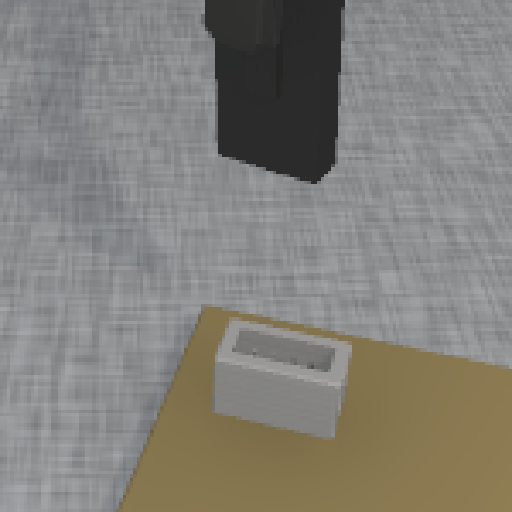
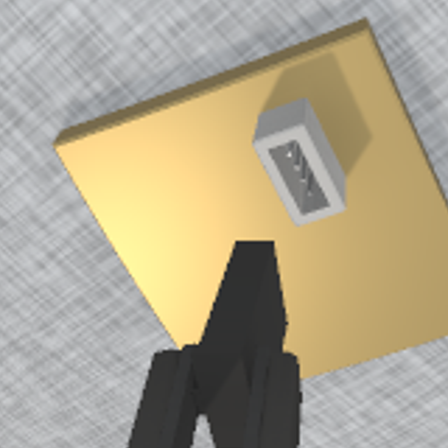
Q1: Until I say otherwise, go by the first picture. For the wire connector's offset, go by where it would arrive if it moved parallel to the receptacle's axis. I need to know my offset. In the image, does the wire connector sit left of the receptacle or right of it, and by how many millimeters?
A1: Left of it, 4.0 mm
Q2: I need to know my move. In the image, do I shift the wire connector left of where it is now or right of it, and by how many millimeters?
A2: Right of it, 4.0 mm
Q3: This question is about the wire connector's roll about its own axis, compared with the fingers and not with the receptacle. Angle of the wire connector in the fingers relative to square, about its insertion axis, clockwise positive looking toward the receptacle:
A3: -4°
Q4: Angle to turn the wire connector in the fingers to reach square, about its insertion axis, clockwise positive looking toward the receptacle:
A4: +4°
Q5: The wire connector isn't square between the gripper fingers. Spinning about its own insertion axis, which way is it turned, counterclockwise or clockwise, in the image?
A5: counterclockwise
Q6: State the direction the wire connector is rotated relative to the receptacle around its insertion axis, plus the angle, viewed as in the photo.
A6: clockwise, 16°
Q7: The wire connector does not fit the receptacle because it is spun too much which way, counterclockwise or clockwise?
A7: clockwise
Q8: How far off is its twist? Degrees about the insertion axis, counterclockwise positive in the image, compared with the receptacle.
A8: -16
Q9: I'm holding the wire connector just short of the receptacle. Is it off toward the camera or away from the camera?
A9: It's off toward the camera.
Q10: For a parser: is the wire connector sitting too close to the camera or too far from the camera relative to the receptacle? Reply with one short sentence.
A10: It is too close to the camera.
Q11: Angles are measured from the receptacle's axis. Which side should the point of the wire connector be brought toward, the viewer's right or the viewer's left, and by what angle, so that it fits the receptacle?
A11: The viewer's left, 4°
